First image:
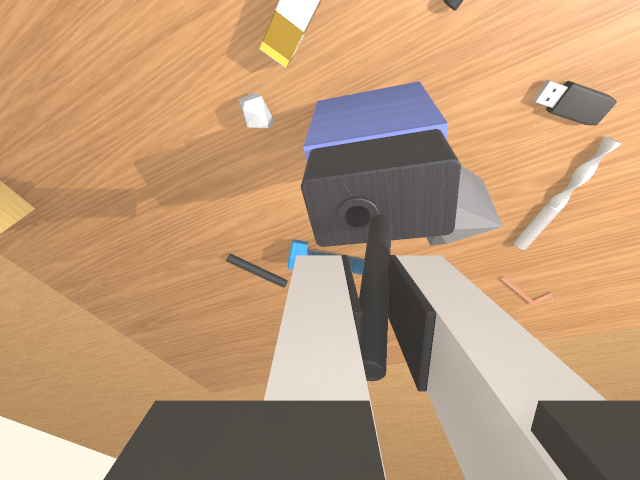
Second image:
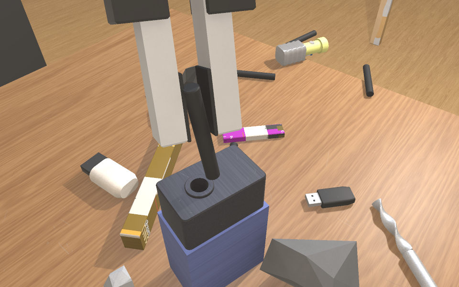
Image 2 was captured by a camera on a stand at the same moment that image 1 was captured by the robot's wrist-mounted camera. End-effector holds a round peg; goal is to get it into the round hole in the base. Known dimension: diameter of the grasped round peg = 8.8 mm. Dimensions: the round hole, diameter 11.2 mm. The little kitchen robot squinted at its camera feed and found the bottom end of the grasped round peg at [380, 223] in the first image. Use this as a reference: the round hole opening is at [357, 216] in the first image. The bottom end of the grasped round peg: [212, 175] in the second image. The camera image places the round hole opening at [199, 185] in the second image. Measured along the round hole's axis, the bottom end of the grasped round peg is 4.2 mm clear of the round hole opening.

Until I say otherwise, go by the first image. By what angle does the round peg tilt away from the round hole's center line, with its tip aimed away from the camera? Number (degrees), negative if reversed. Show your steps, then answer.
Tip at [380, 223]
50 mm back along its center line: [371, 323]
If it were straight, that would be at [392, 331]
The difference has a component of 6.8 px nearer to the camera
At about 2.07 px/mm, that's 6.8 / 2.07 = 3.3 mm
Its back end leans asin(3.3 / 50) = 4° that way, so its tip points further from the camera
Final answer: +4
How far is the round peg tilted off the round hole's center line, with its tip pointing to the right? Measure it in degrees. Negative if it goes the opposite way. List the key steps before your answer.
Tip at [380, 223]
50 mm back along its center line: [371, 323]
If it were straight, that would be at [392, 331]
The difference has a component of 20.5 px to the left
At about 3.67 px/mm, that's 20.5 / 3.67 = 5.6 mm
Its back end leans asin(5.6 / 50) = 6° that way, so its tip points to the right
Final answer: +6
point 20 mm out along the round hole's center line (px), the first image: [357, 248]
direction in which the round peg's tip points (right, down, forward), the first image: [0.20, -0.60, 0.77]
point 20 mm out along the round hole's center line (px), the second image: [196, 161]
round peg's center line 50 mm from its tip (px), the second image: [196, 110]
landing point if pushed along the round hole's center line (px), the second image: [213, 179]
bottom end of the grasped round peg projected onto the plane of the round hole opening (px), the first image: [379, 217]
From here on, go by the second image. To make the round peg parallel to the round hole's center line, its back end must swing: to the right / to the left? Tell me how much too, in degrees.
right, 7°
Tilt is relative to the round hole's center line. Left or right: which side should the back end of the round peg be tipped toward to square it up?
Right
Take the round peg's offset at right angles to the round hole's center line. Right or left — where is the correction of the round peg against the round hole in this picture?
Left
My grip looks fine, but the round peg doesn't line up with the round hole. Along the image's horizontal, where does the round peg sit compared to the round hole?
To the right of it.
